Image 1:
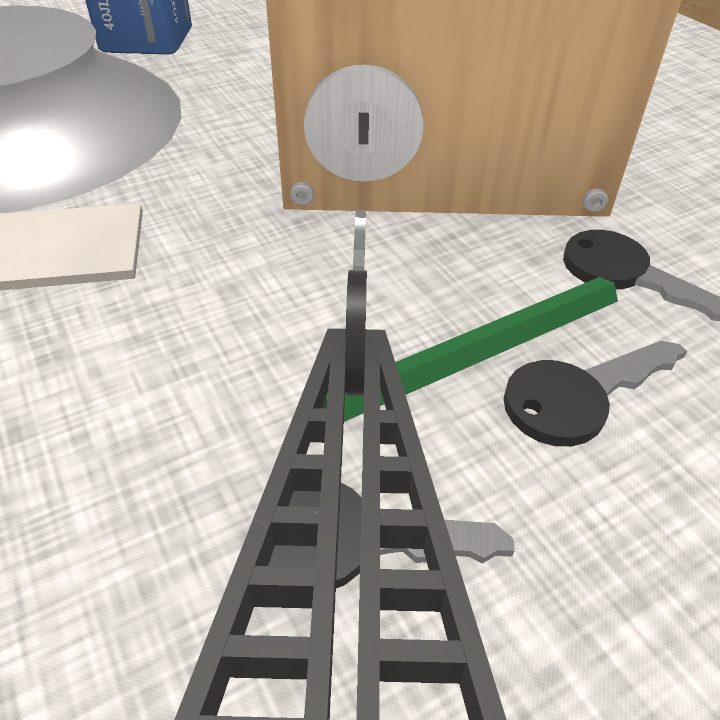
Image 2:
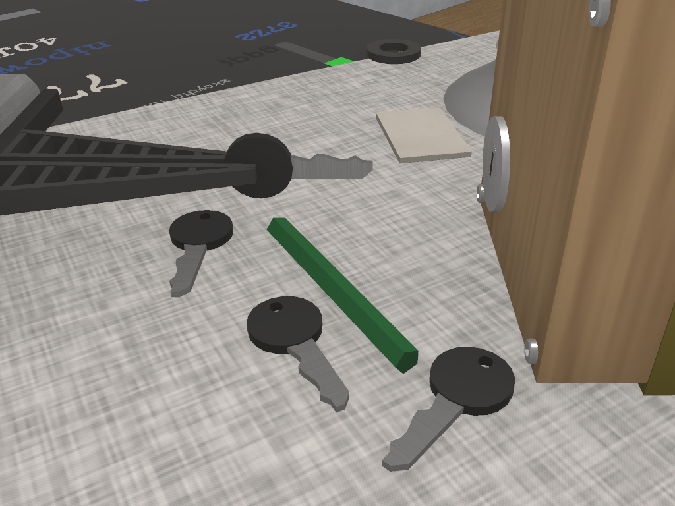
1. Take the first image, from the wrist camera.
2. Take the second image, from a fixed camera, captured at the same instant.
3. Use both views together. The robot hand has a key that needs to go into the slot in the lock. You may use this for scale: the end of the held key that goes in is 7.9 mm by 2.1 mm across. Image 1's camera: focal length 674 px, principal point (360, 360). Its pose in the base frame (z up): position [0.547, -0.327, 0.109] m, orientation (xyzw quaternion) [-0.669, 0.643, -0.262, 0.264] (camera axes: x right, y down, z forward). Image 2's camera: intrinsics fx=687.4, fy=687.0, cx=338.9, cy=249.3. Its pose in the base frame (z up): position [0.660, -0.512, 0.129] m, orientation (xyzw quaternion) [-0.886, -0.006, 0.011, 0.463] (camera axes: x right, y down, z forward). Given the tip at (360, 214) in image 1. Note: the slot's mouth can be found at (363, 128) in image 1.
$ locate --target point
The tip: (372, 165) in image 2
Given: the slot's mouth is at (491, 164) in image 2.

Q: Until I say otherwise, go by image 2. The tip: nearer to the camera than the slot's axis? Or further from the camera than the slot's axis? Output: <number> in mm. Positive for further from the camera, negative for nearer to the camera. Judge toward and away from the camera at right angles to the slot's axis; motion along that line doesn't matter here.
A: -0.1
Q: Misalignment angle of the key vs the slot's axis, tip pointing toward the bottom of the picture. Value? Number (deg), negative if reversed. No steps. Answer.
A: 0
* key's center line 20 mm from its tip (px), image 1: (358, 276)
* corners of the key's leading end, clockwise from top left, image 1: (355, 209), (365, 210), (365, 219), (355, 219)
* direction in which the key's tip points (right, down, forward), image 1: [0.02, -0.72, 0.69]
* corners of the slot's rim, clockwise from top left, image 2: (492, 150), (493, 154), (490, 178), (489, 174)
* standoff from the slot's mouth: 36.4 mm
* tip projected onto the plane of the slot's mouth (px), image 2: (491, 164)
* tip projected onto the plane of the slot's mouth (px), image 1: (364, 128)
